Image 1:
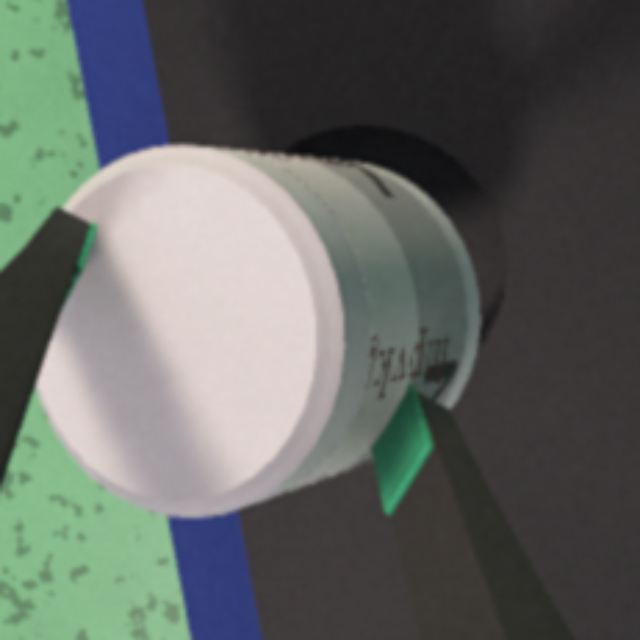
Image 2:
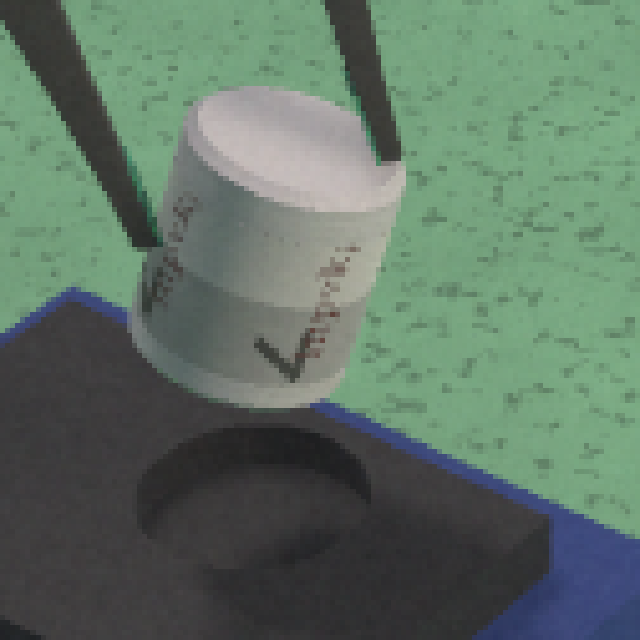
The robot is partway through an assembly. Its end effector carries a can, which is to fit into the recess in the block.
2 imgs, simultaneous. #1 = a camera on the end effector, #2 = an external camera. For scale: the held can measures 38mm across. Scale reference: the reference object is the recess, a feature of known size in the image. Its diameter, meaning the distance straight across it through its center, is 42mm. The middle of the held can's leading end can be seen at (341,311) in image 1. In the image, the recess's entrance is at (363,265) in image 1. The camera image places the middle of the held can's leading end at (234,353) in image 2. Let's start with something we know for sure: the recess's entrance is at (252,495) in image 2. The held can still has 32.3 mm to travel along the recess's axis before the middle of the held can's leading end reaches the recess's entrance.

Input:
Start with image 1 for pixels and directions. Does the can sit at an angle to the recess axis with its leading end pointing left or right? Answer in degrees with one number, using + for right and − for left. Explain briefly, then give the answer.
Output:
Leading end at (341,311)
30 mm back along its center line: (227,325)
If it were straight, that would be at (302,372)
The difference has a component of 78.2 px left
At about 9.08 px/mm, that's 78.2 / 9.08 = 8.6 mm
Its back end leans asin(8.6 / 30) = 17° that way, so its leading end points right
Answer: 17
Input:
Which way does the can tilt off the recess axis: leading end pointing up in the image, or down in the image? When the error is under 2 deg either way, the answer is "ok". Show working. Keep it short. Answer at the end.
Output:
Leading end at (341,311)
30 mm back along its center line: (227,325)
If it were straight, that would be at (302,372)
The difference has a component of 39.4 px up in the image
At about 8.99 px/mm, that's 39.4 / 8.99 = 4.4 mm
Its back end leans asin(4.4 / 30) = 8° that way, so its leading end points down in the image
Answer: Down
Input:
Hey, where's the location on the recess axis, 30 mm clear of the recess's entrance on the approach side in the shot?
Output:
(333,309)
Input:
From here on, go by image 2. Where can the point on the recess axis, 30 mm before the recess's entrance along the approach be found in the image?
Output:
(240,360)
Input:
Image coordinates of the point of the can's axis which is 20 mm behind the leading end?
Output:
(263,256)
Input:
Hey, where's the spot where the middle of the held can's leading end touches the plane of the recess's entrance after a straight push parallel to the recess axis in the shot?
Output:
(247,499)
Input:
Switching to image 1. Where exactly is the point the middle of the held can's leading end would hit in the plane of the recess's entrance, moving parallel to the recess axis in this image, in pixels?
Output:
(372,263)
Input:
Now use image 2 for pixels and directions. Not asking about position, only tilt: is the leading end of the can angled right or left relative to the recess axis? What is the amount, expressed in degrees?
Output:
19 deg left
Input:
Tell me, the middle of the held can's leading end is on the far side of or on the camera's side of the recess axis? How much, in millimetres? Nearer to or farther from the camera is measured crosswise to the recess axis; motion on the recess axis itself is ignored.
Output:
1.1 mm to the camera's side
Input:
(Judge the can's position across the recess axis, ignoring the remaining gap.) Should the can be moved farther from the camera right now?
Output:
Yes
